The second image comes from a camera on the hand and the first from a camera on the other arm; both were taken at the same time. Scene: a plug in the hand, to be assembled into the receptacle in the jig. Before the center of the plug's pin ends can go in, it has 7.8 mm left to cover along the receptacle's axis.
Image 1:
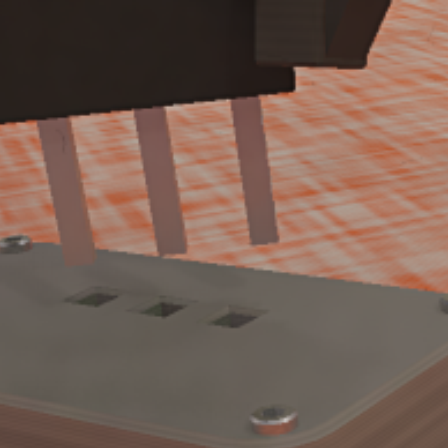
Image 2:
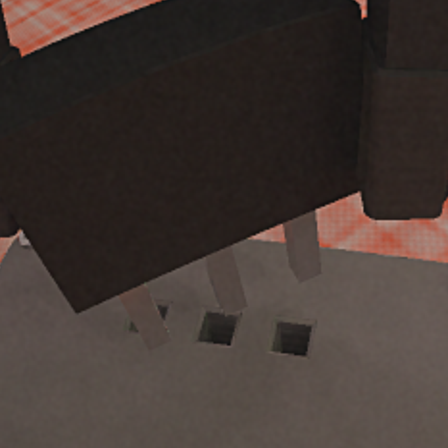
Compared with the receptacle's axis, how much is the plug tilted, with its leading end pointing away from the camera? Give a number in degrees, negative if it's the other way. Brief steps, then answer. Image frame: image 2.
Leading end at [231, 302]
30 mm back along its center line: [184, 147]
If it were straight, that would be at [193, 153]
The difference has a component of 8.4 px away from the camera
At about 6.11 px/mm, that's 8.4 / 6.11 = 1.4 mm
Its tail end leans asin(1.4 / 30) = 3° that way, so its leading end points toward the camera
Final answer: -3

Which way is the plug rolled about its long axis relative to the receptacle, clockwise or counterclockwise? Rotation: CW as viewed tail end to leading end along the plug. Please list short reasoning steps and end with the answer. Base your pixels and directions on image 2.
Across its leading end, its midline runs from [145, 341] to [316, 265]
Matched to the receptacle, that would run from [145, 293] to [325, 312]
So it's rolled about 36° counterclockwise
Final answer: Counterclockwise

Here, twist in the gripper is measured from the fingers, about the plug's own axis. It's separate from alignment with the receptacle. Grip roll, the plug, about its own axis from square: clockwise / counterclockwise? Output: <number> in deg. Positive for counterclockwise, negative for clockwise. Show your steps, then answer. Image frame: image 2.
Across its leading end, its midline runs from [145, 341] to [316, 265]
Square in the fingers, that would run from [141, 309] to [326, 295]
So it's rolled about 24° counterclockwise
Final answer: 24

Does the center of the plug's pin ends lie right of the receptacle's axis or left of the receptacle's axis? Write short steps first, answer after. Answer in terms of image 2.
Leading end at [231, 302], receptacle at [217, 326]
Gap along the axis ≈ 7.8 mm
Pushed straight in, it lands at [238, 329]
Its miss has a component of 19.8 px right
Scale that way ≈ 6.34 px/mm
Offset = 19.8 / 6.34 = 3.1 mm
Final answer: Right

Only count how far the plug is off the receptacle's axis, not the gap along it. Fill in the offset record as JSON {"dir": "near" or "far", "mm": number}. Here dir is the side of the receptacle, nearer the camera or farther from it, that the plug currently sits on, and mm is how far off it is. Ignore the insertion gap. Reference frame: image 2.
{"dir": "near", "mm": 1.7}

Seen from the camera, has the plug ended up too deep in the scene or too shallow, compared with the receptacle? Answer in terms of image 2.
Too shallow
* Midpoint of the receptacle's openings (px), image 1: [161, 306]
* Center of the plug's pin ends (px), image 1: [173, 251]
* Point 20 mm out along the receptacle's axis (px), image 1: [137, 155]
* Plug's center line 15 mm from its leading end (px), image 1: [153, 133]
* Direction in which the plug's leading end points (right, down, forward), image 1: [0.10, 0.90, 0.43]
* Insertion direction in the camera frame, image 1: [0.07, 0.88, 0.48]
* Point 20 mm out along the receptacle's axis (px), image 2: [193, 249]
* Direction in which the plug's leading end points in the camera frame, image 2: [0.10, 0.54, 0.84]
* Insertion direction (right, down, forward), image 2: [0.07, 0.51, 0.86]
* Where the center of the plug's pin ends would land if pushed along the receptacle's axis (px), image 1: [182, 309]

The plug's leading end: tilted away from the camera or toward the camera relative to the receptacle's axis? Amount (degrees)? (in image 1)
3° toward
